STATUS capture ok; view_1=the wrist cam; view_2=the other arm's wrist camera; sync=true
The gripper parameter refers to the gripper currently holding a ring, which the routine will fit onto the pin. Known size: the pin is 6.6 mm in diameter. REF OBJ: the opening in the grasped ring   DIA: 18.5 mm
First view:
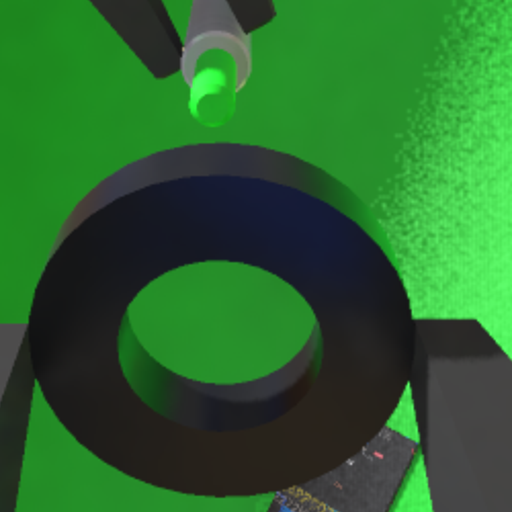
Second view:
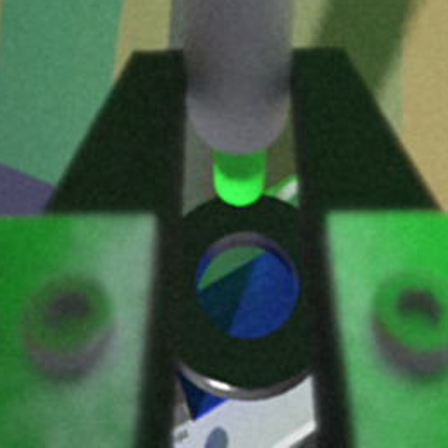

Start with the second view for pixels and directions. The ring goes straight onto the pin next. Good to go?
Yes. It's lined up and straight, so slide it straight on.
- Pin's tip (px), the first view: (212, 107)
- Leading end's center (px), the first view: (221, 306)
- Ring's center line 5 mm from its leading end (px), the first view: (220, 335)
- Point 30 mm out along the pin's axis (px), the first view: (203, 201)
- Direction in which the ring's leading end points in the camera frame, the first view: [0.04, -0.43, 0.90]
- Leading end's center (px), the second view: (246, 282)
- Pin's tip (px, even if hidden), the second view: (240, 183)
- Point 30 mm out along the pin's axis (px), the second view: (241, 265)
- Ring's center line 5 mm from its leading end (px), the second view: (246, 292)
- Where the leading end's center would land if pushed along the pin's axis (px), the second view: (246, 160)
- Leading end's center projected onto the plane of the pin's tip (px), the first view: (229, 124)
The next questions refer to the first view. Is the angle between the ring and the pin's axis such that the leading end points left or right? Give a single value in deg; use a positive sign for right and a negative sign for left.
0
